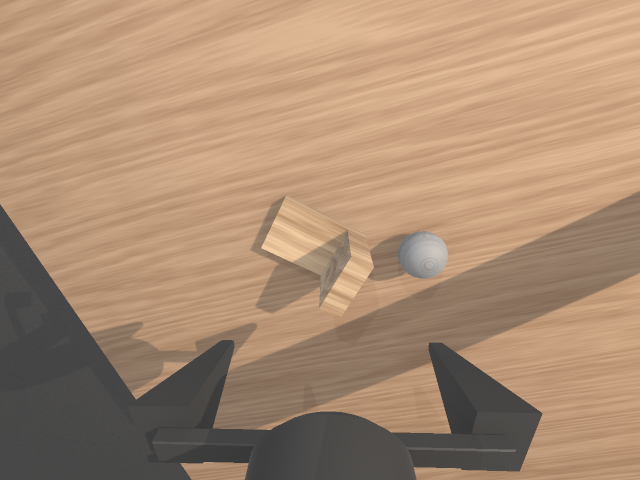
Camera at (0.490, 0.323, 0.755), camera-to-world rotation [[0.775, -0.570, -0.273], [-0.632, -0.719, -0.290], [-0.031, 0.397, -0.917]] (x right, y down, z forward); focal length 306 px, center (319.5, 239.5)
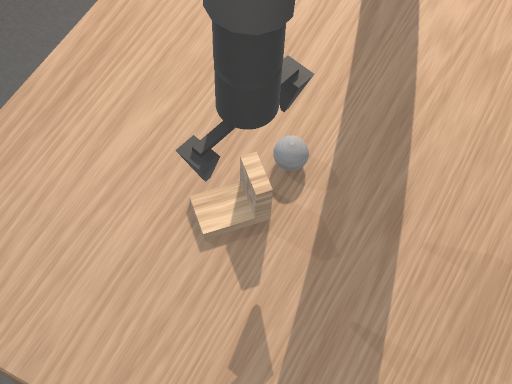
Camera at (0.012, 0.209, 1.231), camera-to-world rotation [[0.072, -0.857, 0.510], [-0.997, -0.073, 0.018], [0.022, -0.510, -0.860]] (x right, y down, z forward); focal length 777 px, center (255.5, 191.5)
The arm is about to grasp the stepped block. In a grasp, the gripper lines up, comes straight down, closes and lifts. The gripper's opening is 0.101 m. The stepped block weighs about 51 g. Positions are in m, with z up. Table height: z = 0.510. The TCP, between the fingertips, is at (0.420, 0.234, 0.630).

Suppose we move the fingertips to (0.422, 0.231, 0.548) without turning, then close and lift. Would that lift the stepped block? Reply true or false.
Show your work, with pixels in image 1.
Open fingertips: (269, 268) and (401, 269)
Their height above the table: 0.038 m
Way in: clear.
The fingers overlap it by 0.023 m from their tips.
Width at the pads: 0.027 m
Once gripped, the pads press on it head-on.
Weight: about 51 g
Center of mass: (327, 255), 0.016 m horizontally from the middle of where it's gripped
The pads can hold that.
Answer: true

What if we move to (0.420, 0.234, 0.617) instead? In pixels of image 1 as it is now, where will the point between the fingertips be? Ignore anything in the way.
(330, 327)

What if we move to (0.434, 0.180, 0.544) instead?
(384, 301)
